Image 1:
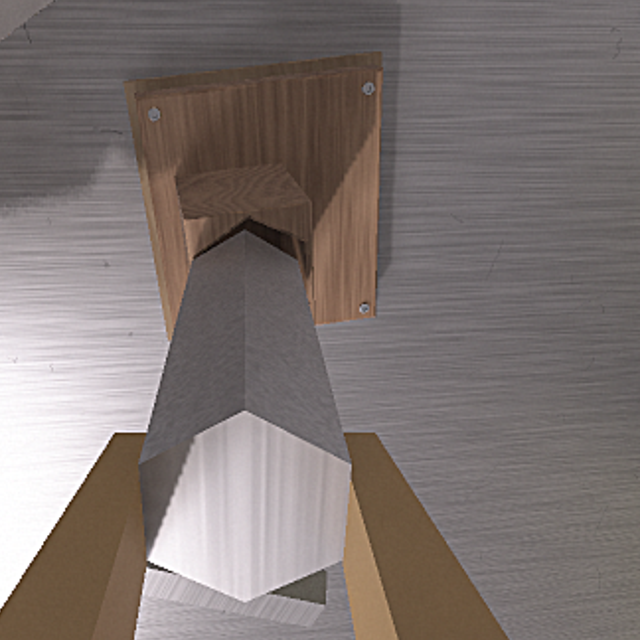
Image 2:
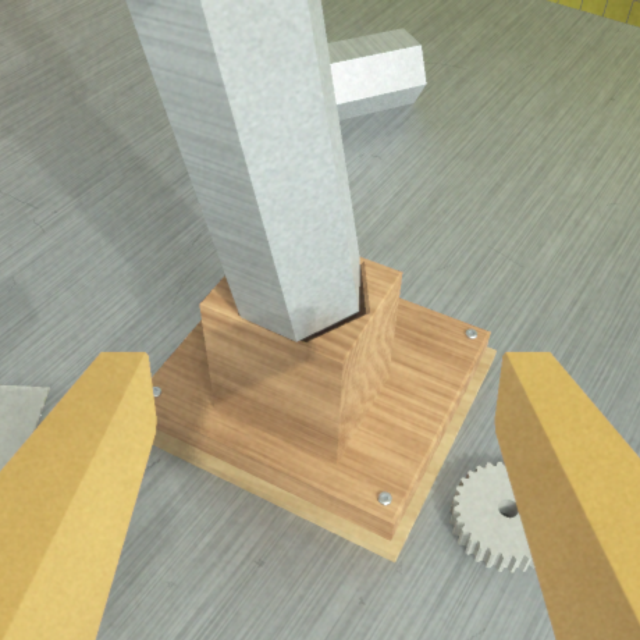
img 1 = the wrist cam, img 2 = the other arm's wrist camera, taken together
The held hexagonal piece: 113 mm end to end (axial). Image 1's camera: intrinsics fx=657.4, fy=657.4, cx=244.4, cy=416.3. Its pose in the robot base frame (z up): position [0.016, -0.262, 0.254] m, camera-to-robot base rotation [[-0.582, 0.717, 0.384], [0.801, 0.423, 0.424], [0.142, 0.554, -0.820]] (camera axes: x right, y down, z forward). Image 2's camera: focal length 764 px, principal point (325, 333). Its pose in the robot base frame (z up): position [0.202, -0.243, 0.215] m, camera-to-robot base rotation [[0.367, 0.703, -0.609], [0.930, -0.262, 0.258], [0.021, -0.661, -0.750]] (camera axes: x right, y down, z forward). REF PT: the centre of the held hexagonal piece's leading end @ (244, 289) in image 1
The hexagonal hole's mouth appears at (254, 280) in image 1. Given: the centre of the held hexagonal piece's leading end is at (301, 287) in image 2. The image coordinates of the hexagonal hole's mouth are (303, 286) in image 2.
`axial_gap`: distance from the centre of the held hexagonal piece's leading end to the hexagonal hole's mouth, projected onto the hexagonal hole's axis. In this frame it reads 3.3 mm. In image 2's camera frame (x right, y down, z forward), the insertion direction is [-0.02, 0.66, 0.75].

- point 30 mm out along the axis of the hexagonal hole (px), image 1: (271, 323)
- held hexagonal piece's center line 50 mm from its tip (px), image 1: (244, 354)
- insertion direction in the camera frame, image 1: [-0.14, -0.55, 0.82]
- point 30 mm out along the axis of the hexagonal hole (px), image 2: (303, 200)
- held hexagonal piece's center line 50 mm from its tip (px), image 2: (263, 138)
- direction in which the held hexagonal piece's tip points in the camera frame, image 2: [0.14, 0.60, 0.79]
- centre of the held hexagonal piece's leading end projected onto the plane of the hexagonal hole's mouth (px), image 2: (301, 296)
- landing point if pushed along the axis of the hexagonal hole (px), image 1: (243, 285)
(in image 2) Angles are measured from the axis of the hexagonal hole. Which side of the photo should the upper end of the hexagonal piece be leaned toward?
The right.
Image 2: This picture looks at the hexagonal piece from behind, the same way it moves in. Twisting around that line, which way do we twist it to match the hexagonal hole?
Counterclockwise.
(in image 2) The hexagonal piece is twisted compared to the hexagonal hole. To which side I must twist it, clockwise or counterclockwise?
Counterclockwise
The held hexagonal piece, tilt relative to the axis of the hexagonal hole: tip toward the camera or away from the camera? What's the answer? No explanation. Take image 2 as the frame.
away
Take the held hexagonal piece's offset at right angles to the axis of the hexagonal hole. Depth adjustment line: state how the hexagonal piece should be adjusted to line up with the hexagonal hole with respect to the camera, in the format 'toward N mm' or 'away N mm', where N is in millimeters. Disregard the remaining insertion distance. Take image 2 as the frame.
away 3.6 mm
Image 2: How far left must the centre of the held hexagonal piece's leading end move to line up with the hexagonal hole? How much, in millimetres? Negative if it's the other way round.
-0.6
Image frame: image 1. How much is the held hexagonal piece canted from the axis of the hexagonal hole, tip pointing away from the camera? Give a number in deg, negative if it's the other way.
8
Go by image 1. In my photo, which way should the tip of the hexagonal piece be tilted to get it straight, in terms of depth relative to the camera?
Toward the camera
